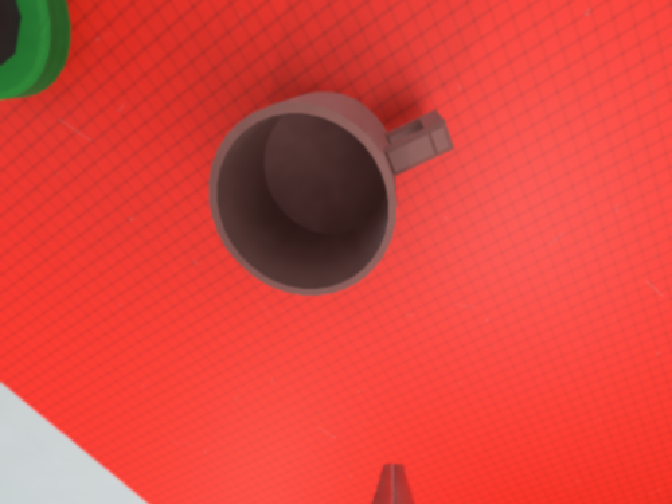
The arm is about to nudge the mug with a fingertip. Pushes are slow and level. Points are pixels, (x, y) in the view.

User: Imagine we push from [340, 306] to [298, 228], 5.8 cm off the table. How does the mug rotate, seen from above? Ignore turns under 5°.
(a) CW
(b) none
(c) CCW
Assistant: a
